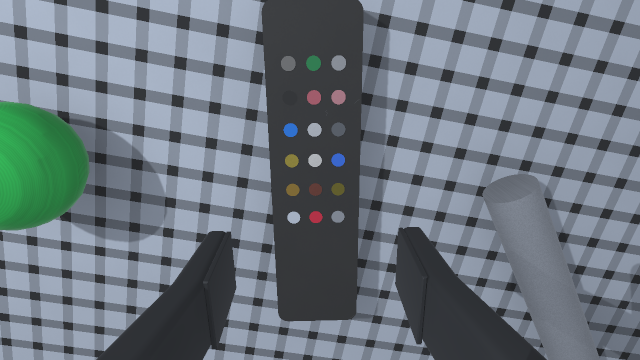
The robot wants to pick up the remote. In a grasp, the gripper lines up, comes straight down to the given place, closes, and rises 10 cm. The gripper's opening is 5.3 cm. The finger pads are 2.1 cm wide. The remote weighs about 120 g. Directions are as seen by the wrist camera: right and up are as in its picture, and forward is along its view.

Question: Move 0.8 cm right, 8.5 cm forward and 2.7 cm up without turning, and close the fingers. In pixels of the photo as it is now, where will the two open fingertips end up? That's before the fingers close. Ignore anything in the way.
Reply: (283, 178) and (380, 177)

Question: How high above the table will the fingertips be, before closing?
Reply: 1.0 cm

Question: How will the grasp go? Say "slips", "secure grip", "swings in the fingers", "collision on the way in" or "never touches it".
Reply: collision on the way in

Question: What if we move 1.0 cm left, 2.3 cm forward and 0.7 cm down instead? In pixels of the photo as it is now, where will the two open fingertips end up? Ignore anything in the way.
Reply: (220, 266) and (357, 263)

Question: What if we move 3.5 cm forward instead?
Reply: (252, 242) and (379, 239)

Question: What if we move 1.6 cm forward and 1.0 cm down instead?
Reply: (243, 279) and (388, 276)

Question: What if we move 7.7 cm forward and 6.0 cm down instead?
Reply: (266, 343) and (367, 340)

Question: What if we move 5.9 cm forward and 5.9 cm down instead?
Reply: (261, 358) and (371, 355)

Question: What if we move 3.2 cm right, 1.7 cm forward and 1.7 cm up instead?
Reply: (331, 204) and (473, 201)
